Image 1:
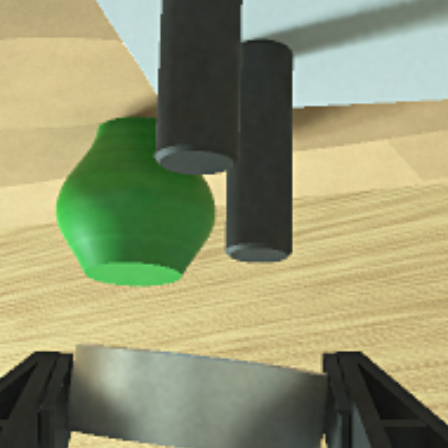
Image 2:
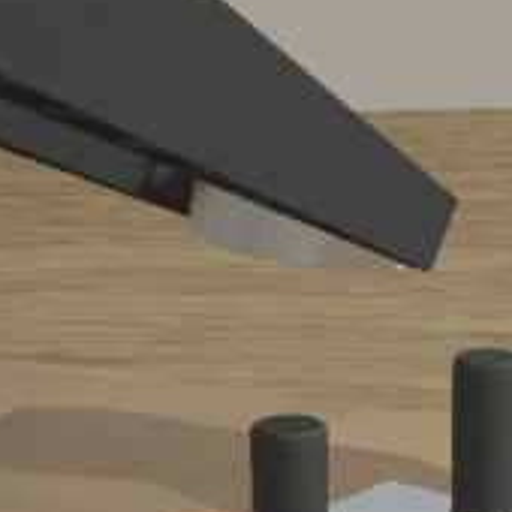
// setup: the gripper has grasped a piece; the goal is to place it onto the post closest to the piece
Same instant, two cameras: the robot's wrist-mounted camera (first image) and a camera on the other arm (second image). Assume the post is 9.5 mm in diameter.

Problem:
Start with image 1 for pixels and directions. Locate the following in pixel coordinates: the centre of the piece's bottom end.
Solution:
[202, 358]
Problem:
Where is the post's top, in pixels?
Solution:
[196, 163]
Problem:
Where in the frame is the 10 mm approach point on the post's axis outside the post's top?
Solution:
[194, 249]
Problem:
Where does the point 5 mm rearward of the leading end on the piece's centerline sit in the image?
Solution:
[196, 405]
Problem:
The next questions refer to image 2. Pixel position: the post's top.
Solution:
[288, 424]
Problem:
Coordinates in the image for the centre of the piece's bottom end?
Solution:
[303, 244]
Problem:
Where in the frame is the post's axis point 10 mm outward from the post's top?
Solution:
[286, 344]
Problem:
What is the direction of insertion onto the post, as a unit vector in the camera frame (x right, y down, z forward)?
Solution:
[0.04, 0.94, 0.35]
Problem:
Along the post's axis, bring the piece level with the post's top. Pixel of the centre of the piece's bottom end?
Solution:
[306, 416]
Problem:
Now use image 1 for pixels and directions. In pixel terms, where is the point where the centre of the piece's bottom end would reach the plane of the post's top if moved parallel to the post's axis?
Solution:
[207, 173]
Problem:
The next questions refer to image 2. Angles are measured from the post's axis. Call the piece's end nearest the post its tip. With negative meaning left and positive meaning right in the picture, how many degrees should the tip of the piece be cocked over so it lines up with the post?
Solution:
10°
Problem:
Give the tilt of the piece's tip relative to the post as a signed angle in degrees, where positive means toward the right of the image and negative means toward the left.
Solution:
-10°
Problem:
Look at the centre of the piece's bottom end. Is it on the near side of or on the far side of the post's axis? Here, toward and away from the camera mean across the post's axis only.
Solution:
far side
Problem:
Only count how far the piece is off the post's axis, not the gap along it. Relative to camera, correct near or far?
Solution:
Near
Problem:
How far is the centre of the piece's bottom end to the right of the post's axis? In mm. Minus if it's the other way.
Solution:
2
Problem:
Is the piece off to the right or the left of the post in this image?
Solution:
The right
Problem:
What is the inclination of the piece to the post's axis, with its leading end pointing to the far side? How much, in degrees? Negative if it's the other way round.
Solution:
-1
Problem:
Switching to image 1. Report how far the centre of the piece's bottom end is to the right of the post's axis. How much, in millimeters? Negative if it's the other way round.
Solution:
1
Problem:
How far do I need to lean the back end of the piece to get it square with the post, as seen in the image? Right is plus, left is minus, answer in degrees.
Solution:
5°
